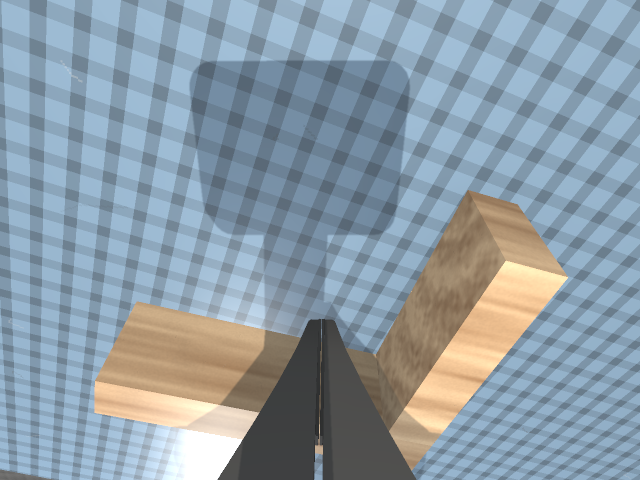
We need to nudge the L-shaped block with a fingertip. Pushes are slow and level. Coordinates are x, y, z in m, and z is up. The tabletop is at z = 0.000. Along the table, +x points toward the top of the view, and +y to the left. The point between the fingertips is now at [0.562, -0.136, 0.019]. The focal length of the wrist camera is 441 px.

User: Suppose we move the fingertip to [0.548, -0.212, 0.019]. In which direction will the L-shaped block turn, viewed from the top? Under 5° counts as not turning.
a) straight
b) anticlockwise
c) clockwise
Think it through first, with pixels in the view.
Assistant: The push goes from [321, 323] to [571, 359].
In the view, it goes mostly right.
The center of mass is at [340, 362]. Projected to the push's height, it's at [340, 370].
The push's line passes above the center of mass.
Pushing right, above the center of mass, turns it clockwise.
Answer: c
